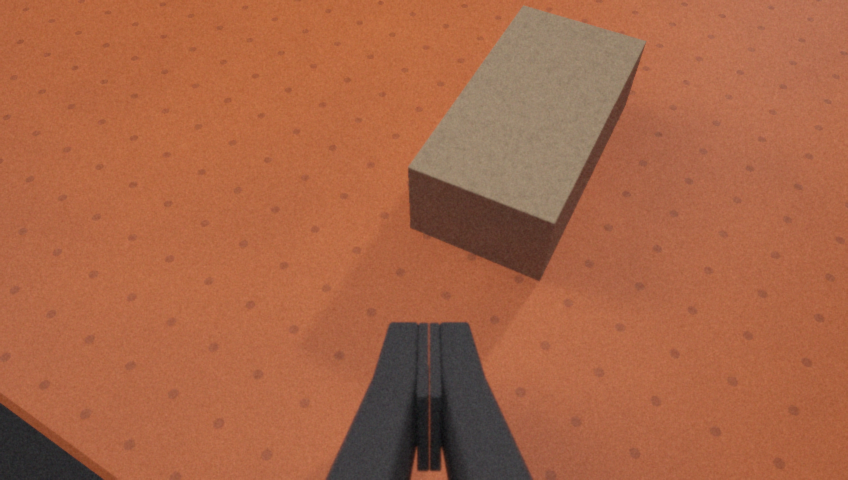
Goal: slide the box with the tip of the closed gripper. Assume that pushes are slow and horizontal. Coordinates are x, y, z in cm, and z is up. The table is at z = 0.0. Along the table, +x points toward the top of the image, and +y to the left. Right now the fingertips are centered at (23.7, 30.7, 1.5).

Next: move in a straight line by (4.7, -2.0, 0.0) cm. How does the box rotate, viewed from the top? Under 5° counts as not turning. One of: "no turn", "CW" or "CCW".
no turn

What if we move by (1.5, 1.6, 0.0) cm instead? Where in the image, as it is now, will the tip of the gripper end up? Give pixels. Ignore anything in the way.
(369, 304)

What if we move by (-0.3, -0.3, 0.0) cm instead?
(441, 366)

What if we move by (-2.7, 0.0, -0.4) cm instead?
(429, 466)
